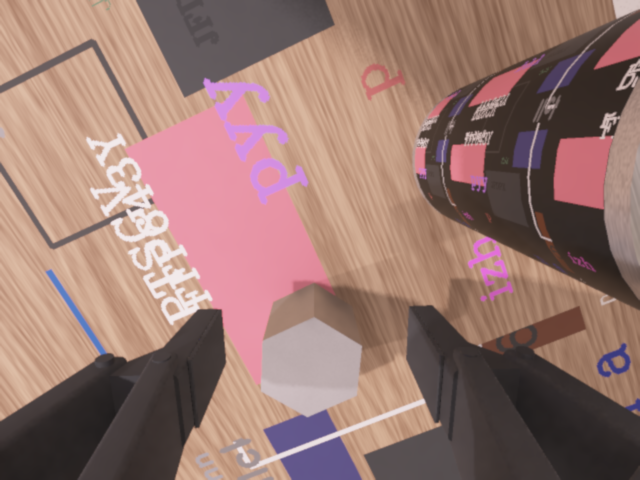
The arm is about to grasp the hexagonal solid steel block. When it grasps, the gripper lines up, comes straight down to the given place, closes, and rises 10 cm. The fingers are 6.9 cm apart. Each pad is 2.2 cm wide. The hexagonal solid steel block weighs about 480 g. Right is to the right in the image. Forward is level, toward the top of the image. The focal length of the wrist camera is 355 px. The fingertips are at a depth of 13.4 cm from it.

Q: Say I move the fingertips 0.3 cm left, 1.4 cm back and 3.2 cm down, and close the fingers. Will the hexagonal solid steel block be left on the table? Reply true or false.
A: false
